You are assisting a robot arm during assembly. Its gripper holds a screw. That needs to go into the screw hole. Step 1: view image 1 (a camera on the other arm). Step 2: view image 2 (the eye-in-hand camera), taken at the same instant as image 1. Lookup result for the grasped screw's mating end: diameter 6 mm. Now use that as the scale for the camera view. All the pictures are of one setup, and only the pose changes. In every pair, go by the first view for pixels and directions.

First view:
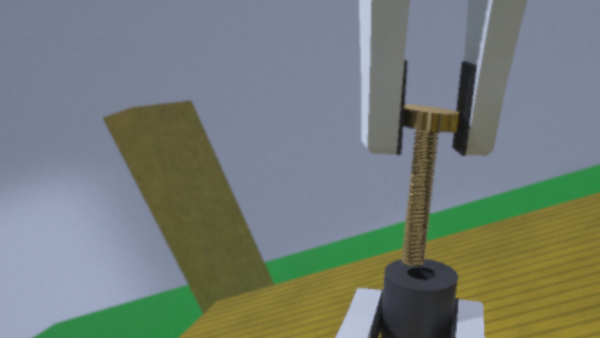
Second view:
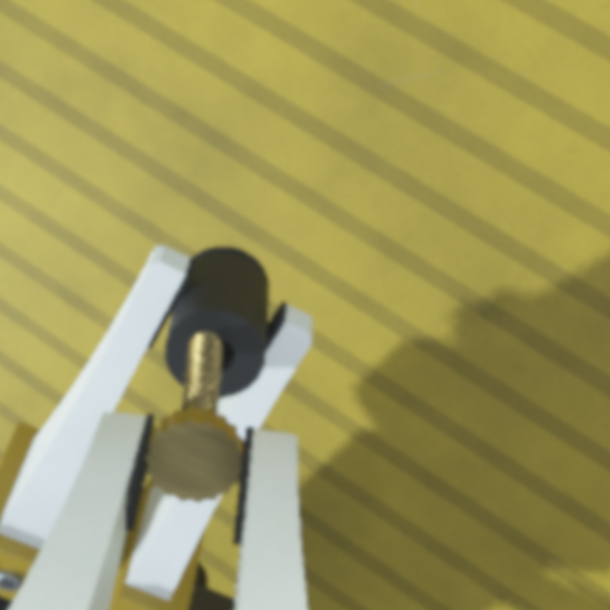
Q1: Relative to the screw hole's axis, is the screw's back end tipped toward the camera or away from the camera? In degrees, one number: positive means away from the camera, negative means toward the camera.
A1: 4

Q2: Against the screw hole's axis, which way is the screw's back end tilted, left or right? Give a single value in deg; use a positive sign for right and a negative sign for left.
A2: 1

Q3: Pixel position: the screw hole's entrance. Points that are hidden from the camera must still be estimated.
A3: (421, 273)

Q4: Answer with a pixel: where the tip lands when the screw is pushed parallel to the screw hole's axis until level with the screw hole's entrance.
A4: (412, 268)

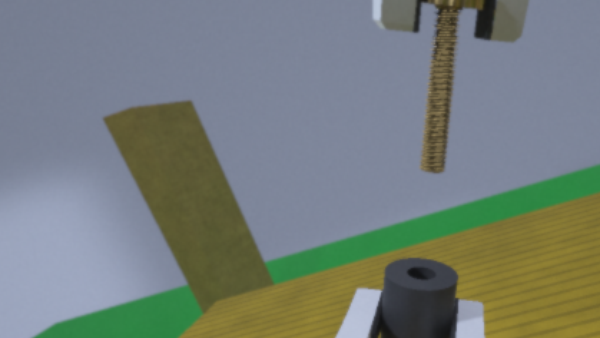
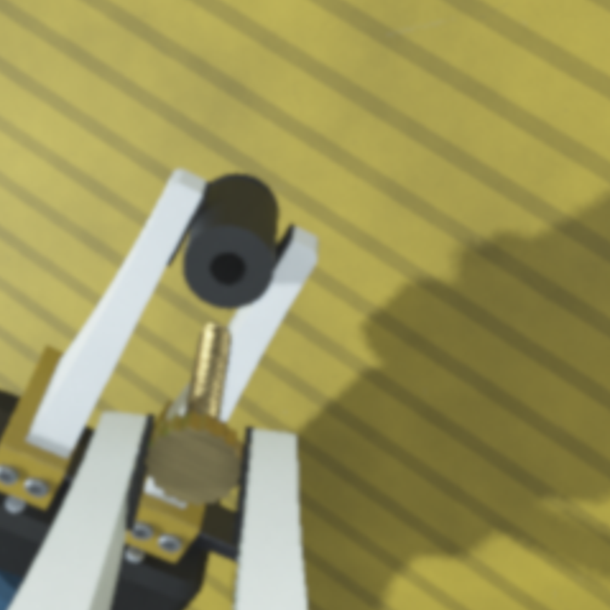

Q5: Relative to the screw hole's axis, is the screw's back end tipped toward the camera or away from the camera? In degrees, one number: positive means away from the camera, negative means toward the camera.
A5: 0

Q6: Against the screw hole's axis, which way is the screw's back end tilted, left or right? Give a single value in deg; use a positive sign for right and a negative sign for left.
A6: 0

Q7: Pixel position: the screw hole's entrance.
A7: (421, 273)

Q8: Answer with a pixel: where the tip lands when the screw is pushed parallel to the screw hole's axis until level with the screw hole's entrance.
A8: (421, 273)
